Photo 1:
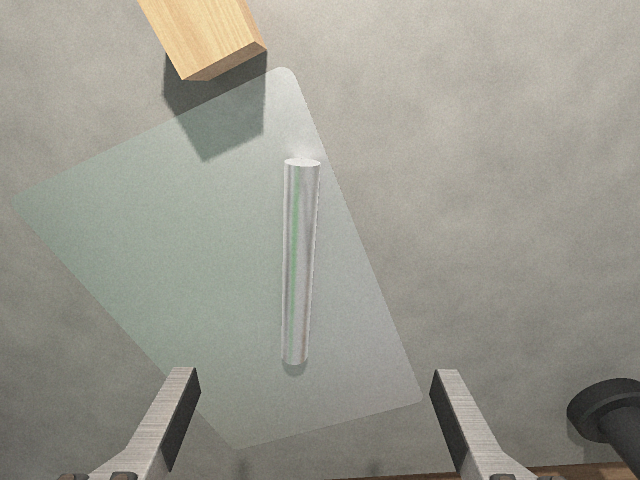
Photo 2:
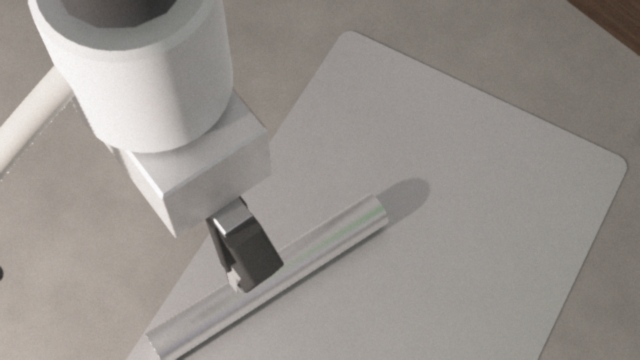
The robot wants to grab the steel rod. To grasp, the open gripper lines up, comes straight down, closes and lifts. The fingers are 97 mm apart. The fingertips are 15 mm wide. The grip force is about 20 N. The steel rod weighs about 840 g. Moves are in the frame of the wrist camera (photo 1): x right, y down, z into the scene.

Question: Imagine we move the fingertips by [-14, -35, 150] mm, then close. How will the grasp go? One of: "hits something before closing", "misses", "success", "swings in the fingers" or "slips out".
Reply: success
